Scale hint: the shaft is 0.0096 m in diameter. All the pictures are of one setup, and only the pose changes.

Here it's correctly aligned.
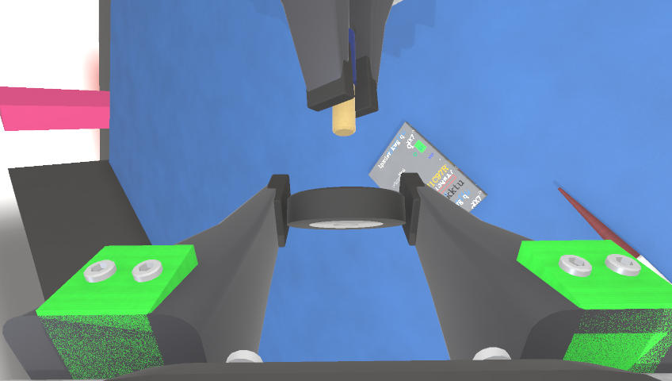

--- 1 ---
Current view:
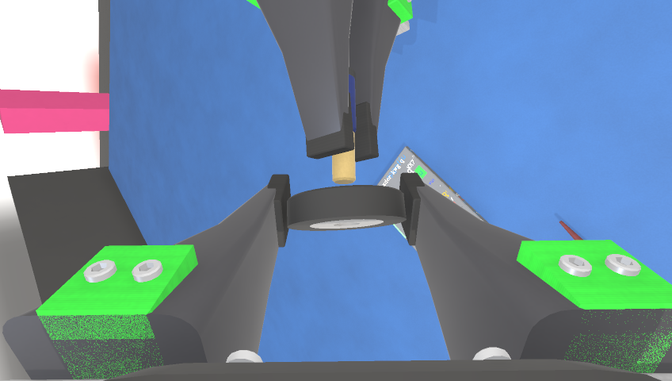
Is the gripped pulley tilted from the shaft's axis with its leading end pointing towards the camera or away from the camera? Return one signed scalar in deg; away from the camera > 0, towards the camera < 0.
1
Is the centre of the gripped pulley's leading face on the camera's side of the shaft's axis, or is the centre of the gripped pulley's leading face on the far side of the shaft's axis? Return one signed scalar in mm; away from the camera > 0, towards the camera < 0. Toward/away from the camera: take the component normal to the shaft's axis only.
-2.9
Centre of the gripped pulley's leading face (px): (344, 198)
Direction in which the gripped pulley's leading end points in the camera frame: [-0.06, -0.97, 0.22]

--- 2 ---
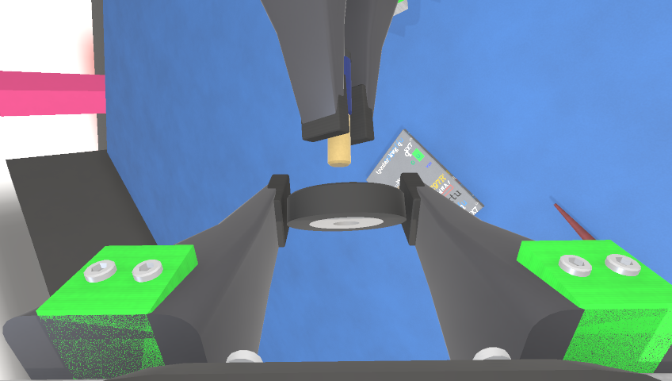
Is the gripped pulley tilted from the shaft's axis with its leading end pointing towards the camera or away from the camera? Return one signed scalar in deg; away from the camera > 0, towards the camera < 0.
6
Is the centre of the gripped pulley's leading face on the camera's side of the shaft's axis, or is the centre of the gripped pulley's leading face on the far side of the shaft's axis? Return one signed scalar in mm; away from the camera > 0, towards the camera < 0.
-3.1
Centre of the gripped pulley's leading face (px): (345, 197)
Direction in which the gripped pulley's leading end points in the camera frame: [-0.03, -0.97, 0.26]

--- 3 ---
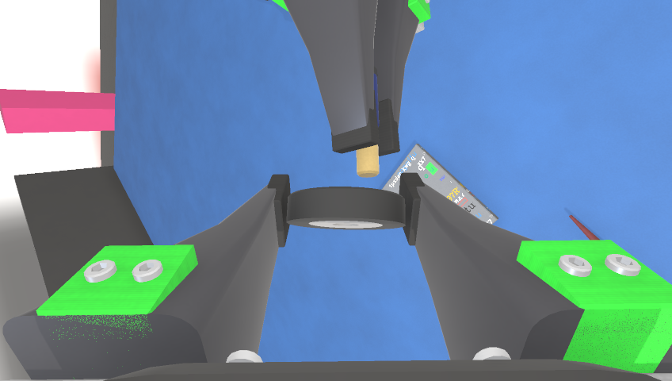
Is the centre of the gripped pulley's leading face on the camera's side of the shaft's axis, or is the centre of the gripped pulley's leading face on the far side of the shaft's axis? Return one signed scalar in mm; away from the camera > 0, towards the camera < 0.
-8.9
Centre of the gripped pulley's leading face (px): (346, 198)
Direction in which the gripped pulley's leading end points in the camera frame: [0.03, -0.98, 0.21]

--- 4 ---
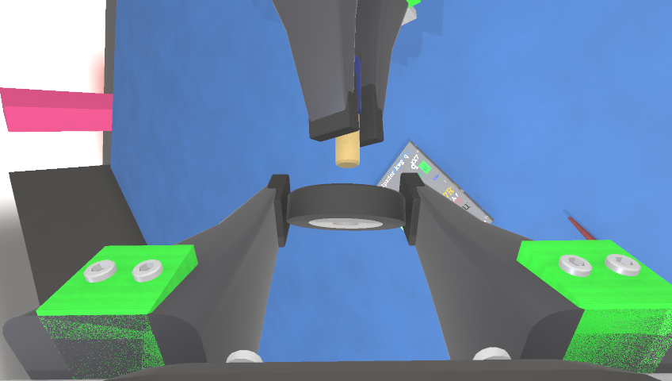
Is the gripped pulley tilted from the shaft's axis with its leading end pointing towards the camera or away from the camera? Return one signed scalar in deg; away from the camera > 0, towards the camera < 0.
1
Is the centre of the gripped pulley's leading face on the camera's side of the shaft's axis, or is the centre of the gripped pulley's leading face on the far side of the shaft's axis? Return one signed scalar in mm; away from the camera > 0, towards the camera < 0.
3.4
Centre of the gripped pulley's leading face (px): (346, 197)
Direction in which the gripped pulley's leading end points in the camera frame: [0.03, -0.97, 0.24]

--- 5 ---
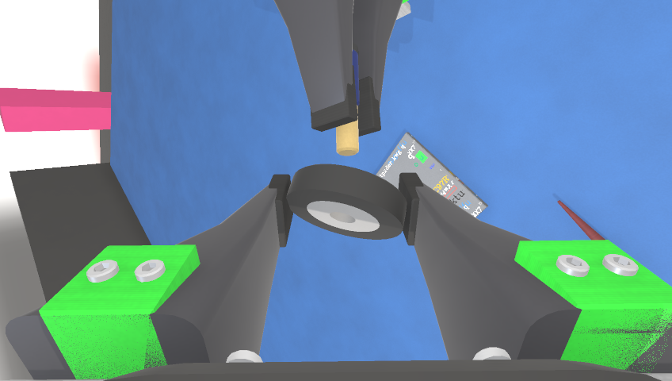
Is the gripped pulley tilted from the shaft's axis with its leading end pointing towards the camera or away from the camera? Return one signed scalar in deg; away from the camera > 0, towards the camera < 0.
13
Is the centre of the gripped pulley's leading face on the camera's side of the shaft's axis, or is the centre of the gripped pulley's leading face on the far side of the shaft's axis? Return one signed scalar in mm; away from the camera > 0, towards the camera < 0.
-4.7
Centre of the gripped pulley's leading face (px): (349, 193)
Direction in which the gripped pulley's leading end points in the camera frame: [0.26, -0.88, 0.40]
